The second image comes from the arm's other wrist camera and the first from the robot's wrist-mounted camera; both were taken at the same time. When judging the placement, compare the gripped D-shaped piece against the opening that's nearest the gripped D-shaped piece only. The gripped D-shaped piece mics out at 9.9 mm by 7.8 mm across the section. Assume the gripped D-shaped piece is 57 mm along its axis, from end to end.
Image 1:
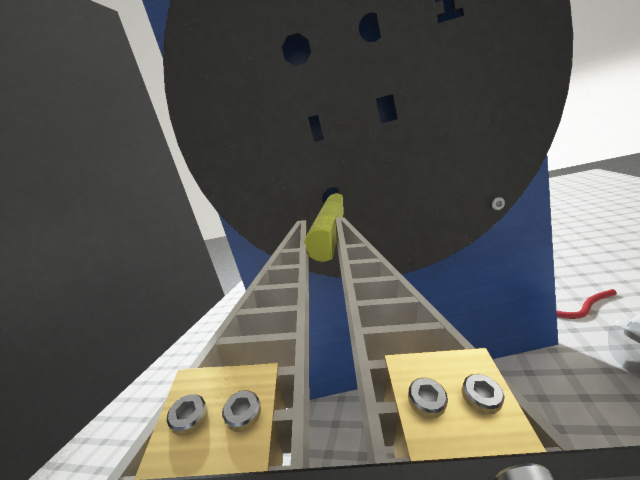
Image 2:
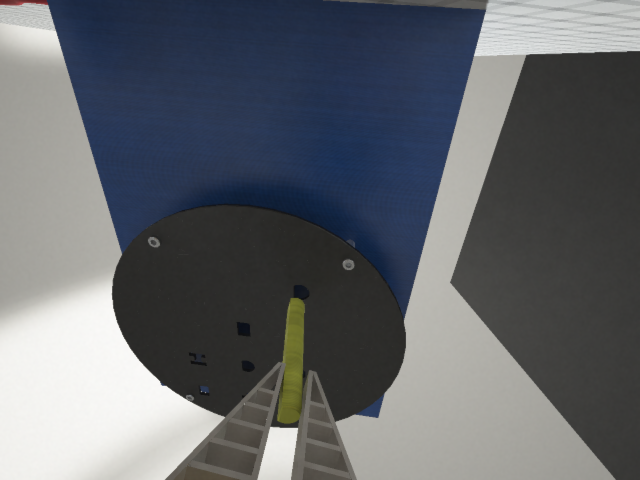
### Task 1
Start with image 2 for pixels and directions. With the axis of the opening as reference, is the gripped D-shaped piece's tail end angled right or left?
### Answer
Right
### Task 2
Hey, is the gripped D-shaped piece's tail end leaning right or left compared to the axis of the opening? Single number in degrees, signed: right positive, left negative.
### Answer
7.9
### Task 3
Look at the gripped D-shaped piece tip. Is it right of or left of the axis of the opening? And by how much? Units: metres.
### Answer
0.0009 m left
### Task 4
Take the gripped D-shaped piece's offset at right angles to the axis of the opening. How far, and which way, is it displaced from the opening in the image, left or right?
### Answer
0.9 mm left
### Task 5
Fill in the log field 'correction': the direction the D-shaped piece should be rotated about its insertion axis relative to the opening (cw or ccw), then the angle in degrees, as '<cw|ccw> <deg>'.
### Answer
ccw 10.5
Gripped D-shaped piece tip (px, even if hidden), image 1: (336, 204)
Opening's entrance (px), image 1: (333, 198)
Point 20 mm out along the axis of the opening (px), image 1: (336, 205)
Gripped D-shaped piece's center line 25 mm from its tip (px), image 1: (331, 217)
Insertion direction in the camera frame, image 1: [-0.01, -0.27, 0.96]
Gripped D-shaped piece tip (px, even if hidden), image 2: (294, 304)
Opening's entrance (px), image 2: (299, 292)
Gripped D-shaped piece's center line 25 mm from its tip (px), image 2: (292, 343)
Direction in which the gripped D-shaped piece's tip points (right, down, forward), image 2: [-0.03, -0.49, 0.87]
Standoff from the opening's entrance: 0.0111 m
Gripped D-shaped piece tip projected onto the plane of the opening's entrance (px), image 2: (298, 290)
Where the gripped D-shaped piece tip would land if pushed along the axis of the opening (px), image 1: (335, 200)
